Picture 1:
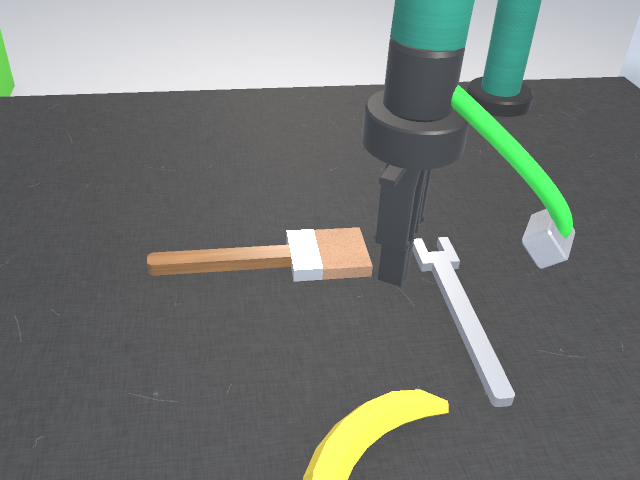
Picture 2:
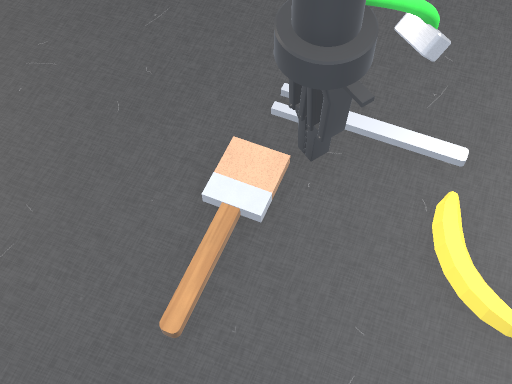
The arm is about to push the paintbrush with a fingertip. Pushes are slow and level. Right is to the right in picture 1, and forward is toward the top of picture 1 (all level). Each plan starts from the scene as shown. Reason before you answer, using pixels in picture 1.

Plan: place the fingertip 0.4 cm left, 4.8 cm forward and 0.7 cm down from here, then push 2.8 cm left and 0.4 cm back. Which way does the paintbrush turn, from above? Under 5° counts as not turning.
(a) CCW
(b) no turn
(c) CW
Center of mass: [287, 255]
Path: [383, 248] to [354, 250]
Looking along the push, its line passes 0.1 cm right of the center of mass.
That leaves almost no lever to turn it.
Answer: b

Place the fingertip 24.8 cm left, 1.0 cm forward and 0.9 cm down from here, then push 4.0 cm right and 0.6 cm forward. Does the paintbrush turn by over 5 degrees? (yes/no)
Center of mass: [287, 255]
Path: [112, 267] to [158, 264]
The line of the push goes through the center of mass.
That leaves almost no lever to turn it.
Answer: no
